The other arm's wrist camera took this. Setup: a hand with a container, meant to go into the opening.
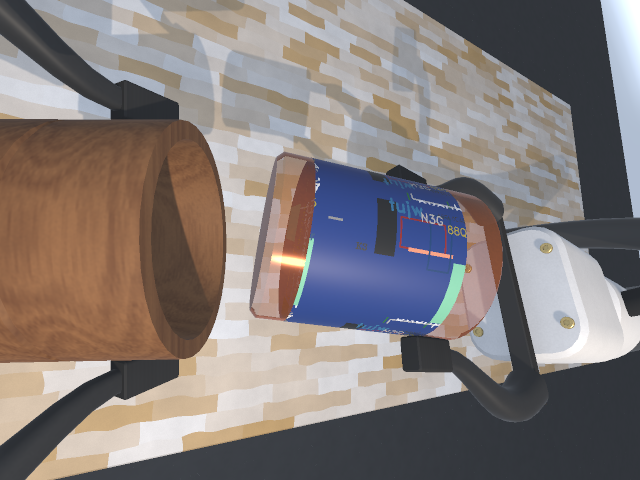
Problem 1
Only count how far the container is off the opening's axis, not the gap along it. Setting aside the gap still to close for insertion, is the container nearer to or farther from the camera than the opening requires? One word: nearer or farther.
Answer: farther
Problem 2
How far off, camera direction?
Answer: 9 mm too far from the camera.
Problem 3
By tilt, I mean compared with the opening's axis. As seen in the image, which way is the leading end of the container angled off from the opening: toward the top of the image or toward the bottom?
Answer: top
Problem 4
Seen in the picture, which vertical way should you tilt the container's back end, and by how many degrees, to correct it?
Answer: Up, 10°
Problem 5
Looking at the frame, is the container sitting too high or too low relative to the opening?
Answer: Too high
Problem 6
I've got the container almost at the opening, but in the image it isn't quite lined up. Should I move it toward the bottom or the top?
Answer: bottom
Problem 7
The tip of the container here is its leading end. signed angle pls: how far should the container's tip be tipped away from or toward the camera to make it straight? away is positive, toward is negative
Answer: +11°
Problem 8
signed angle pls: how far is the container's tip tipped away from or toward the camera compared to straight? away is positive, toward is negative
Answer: -11°
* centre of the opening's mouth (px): (197, 239)
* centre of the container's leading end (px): (262, 233)
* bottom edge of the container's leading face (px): (249, 308)
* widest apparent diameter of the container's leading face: 155 px
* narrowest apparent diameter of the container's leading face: 7 px
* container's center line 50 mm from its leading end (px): (403, 257)
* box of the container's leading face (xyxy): [249, 156, 277, 309]
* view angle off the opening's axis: 71°
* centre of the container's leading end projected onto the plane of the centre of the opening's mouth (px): (207, 233)
